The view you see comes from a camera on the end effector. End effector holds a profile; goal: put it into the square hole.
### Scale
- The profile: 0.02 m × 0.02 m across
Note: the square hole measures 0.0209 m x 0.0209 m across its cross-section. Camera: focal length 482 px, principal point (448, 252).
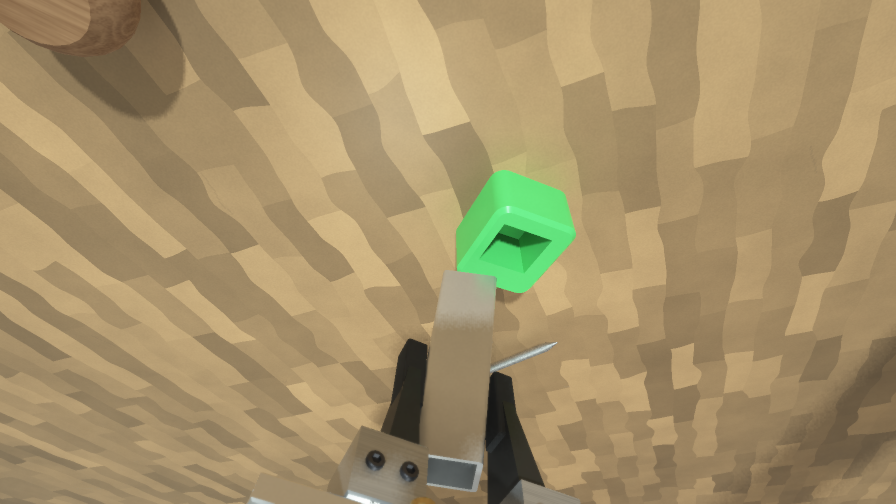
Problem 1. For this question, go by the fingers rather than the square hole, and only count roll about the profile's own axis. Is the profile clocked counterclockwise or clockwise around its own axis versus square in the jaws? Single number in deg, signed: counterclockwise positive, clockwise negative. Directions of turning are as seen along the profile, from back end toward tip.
+22

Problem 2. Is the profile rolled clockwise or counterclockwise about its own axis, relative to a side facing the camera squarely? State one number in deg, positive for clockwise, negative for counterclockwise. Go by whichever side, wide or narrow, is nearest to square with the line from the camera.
0

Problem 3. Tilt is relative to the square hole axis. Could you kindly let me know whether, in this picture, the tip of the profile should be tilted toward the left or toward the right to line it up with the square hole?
The tip should be tilted toward the left.

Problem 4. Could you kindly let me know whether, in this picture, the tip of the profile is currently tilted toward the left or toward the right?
The tip is tilted toward the right.

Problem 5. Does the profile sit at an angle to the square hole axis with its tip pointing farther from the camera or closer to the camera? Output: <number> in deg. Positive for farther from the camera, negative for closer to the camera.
+4

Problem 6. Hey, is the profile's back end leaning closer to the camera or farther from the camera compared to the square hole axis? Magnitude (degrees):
closer, 4°

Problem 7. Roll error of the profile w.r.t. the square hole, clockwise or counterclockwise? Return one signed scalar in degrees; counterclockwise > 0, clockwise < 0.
+22

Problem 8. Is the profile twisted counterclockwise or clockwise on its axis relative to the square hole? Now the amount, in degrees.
counterclockwise, 22°

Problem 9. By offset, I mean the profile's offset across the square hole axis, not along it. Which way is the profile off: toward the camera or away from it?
Away from the camera, 6 mm.

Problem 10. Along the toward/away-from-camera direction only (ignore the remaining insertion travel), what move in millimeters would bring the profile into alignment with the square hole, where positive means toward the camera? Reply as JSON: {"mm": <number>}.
{"mm": 6}
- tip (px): (468, 291)
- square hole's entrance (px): (514, 250)
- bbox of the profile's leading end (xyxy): [441, 269, 497, 311]
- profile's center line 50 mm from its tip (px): (452, 410)
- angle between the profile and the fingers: 15°
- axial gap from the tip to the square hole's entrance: 13 mm
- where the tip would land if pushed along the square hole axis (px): (466, 265)
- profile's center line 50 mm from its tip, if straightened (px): (473, 416)
